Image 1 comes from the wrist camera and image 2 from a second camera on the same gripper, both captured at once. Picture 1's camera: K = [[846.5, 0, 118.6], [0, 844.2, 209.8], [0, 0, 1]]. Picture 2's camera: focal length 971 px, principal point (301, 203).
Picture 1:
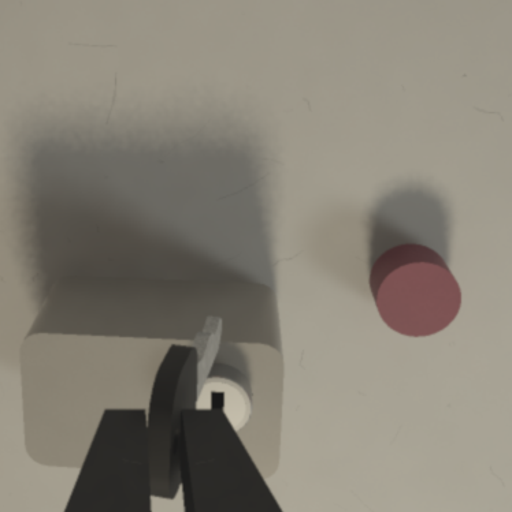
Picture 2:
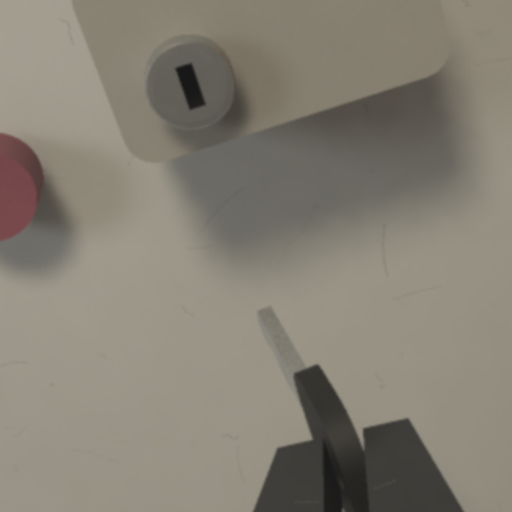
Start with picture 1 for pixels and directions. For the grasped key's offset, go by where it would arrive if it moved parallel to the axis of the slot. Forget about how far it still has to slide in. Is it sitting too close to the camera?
Yes

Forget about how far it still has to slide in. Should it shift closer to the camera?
No

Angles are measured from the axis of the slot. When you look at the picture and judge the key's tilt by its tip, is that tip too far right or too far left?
The tip is too far right.

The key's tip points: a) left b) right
b

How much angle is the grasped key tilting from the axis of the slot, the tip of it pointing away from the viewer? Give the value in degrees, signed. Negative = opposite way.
3

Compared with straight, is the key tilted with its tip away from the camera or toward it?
It's tilted with its tip away from the camera.

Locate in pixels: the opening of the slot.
(217, 406)

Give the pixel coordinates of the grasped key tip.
(215, 324)

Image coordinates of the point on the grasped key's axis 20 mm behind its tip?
(196, 367)

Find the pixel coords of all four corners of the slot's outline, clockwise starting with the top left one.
(210, 391), (224, 391), (223, 422), (210, 421)

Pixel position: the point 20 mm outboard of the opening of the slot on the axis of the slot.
(215, 454)

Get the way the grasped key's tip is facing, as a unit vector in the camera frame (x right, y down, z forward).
[0.27, -0.26, 0.93]

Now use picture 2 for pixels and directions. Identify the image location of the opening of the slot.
(190, 86)

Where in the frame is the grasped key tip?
(265, 319)

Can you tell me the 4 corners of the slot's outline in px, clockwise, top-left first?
(174, 67), (191, 62), (206, 105), (189, 110)

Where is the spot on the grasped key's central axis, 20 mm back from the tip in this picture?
(298, 378)

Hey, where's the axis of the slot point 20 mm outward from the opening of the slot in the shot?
(195, 115)

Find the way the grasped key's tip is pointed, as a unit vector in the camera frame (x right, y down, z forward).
[-0.29, -0.35, 0.89]

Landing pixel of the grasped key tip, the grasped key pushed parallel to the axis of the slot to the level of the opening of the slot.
(249, 252)

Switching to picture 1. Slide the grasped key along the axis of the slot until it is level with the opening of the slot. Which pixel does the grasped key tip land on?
(219, 270)

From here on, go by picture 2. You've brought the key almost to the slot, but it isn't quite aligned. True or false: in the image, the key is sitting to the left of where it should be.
False

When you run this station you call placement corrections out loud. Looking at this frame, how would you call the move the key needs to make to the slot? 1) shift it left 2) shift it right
1

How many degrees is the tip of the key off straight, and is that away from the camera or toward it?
2°, toward the camera

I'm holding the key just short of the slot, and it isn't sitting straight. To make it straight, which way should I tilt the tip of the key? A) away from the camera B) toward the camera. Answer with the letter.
A
